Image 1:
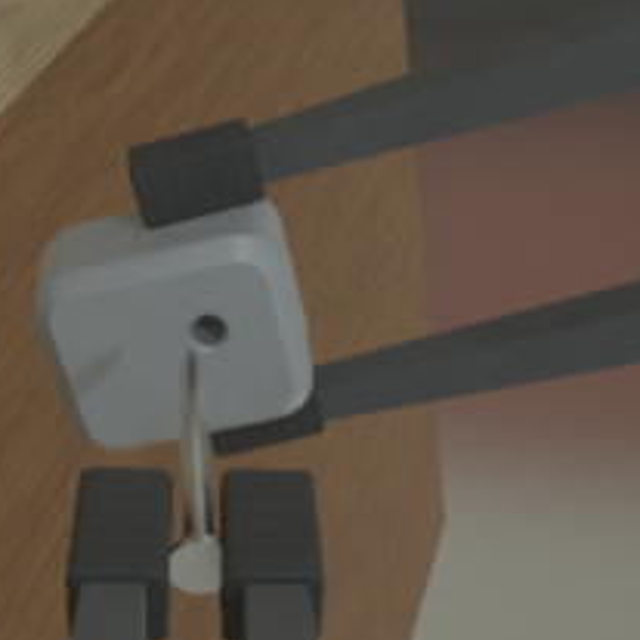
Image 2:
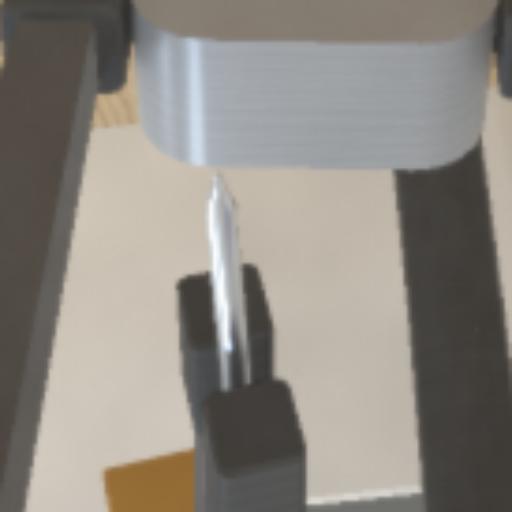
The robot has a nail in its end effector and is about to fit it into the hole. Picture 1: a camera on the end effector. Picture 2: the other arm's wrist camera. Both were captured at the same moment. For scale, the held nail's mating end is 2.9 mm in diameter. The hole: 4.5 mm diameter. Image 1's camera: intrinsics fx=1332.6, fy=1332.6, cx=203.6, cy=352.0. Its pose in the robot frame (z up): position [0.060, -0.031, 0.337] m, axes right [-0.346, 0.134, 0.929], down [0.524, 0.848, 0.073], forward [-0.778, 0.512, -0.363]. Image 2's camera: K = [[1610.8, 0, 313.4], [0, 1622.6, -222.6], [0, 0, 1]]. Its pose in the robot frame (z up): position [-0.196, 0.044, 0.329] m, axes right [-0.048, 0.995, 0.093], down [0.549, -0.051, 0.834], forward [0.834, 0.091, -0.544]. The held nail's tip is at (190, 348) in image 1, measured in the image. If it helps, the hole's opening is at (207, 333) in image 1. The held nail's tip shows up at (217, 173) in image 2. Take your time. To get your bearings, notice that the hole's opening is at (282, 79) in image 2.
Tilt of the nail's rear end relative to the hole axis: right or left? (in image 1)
right
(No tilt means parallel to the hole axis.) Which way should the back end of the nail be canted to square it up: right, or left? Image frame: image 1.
It should be canted left.
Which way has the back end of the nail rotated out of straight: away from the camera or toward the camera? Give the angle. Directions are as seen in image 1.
Away from the camera, 1.8°
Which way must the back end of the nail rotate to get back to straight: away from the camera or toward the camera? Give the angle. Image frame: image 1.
Toward the camera, 1.8°
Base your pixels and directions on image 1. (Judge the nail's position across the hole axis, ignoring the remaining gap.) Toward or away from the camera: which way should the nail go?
Away from the camera
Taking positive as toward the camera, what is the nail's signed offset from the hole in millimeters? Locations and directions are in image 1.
+5.4 mm
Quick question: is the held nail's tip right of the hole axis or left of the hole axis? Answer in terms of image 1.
left
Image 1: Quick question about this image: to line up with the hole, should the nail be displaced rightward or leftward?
It should be displaced rightward.
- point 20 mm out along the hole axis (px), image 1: (208, 423)
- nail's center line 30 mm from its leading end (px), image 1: (198, 517)
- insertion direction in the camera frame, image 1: [0.00, -0.52, 0.86]
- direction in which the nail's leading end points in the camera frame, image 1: [-0.03, -0.54, 0.84]
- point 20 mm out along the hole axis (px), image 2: (282, 234)
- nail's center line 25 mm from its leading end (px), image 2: (233, 351)
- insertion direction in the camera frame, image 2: [0.01, -0.80, -0.59]
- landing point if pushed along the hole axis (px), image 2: (214, 72)
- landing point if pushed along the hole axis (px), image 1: (191, 295)
